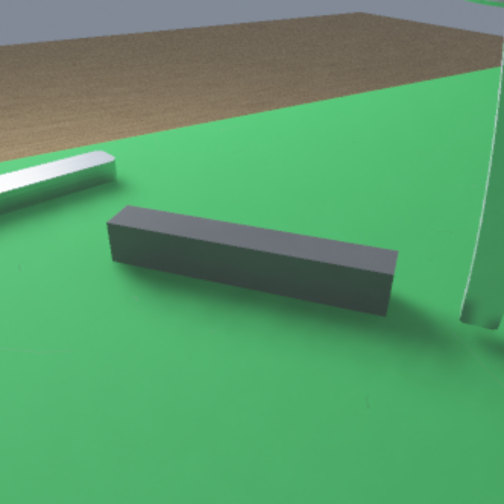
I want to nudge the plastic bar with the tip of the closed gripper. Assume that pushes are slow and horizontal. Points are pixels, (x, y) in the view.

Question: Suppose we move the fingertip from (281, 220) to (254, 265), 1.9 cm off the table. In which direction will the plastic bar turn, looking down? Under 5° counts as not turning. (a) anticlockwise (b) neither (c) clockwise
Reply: c
